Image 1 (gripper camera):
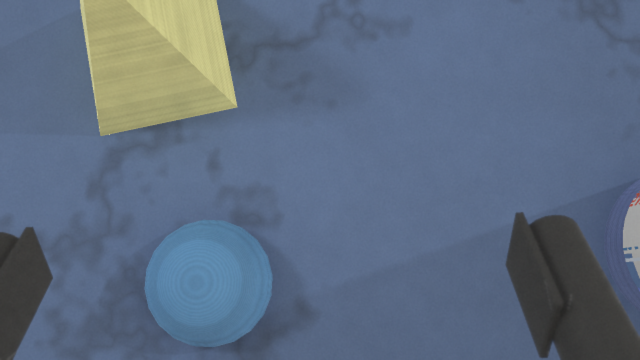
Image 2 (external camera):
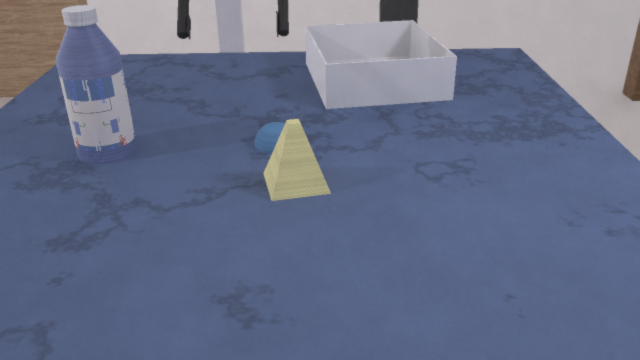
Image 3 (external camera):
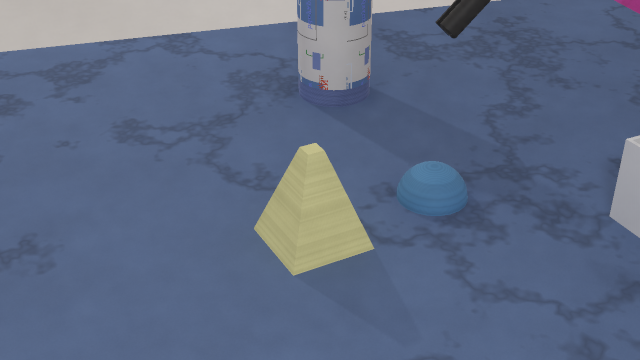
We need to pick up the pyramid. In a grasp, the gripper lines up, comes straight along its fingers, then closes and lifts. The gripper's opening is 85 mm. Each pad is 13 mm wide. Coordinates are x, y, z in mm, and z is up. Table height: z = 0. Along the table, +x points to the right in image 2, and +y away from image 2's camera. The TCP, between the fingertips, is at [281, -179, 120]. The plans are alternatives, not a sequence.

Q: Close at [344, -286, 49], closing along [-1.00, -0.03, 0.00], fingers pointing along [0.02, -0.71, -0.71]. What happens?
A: It slips out as the fingers close.

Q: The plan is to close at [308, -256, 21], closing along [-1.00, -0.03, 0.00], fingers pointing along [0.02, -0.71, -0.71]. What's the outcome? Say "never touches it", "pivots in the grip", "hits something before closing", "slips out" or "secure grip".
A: hits something before closing

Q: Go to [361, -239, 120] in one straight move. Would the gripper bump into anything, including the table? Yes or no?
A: No
